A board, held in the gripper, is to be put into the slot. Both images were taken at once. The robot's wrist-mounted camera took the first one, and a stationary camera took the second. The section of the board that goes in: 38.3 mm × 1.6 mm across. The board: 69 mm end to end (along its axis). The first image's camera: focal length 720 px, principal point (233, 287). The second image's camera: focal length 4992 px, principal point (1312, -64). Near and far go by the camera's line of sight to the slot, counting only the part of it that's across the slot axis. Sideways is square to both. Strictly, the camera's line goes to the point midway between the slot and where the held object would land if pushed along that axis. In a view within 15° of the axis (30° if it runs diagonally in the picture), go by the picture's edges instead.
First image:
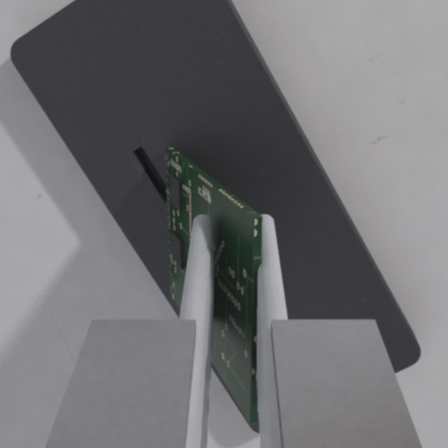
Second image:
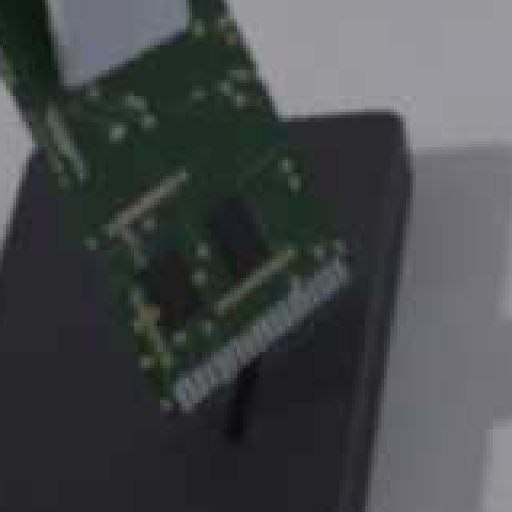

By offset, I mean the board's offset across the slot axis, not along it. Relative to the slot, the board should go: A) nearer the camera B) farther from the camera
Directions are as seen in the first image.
A
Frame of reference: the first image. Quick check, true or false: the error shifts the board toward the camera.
False
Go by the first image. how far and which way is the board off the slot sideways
1 mm left
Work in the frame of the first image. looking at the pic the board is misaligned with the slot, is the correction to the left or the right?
to the right
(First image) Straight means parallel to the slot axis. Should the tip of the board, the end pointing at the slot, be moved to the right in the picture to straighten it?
Yes
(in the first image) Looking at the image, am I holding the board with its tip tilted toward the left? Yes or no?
Yes
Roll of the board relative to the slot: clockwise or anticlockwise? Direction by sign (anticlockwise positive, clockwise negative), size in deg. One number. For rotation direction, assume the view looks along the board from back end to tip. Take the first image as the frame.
-31
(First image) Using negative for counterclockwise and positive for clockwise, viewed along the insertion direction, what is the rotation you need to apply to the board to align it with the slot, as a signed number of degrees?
-31°
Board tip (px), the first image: (170, 221)
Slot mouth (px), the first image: (178, 215)
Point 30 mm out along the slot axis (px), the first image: (160, 249)
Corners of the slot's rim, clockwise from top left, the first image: (132, 151), (141, 146), (222, 276), (213, 280)
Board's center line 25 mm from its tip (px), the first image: (193, 250)
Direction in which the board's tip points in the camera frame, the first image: [-0.29, -0.34, 0.89]
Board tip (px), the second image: (266, 347)
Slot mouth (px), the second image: (250, 361)
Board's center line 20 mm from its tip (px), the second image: (200, 212)
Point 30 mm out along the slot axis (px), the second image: (213, 159)
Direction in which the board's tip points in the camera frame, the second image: [0.36, 0.89, 0.27]
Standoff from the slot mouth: 2 mm
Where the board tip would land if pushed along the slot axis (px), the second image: (268, 359)
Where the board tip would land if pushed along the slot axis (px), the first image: (171, 220)
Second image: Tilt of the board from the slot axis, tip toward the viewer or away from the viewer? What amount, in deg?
14° toward
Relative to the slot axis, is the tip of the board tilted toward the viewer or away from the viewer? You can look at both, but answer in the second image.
Toward
